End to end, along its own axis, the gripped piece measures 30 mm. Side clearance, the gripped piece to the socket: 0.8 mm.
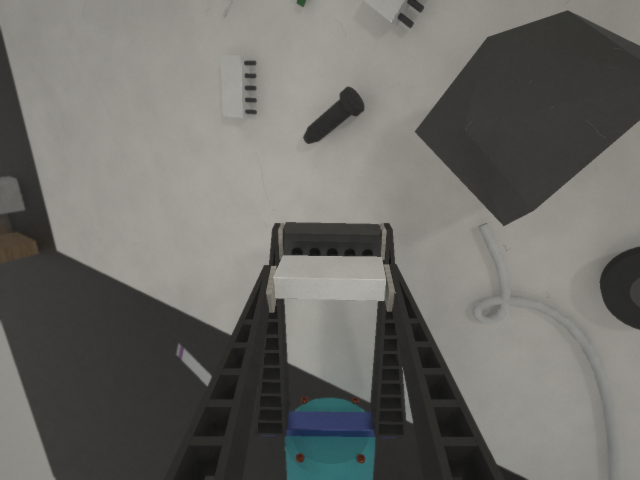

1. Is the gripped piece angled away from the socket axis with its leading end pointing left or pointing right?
Right
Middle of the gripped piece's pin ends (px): [333, 257]
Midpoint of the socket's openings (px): [332, 253]
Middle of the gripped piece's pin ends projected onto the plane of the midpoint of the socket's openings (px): [332, 254]
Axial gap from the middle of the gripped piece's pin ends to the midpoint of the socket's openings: 4 mm
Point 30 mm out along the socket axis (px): [333, 285]
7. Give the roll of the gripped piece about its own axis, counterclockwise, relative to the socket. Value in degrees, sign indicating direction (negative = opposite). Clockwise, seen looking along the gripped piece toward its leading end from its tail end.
2.1
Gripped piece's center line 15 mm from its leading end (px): [331, 272]
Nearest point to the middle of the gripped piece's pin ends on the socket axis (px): [332, 257]
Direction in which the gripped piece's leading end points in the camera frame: [0.08, -0.37, 0.93]
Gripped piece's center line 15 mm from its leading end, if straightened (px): [333, 272]
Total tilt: 3.9°
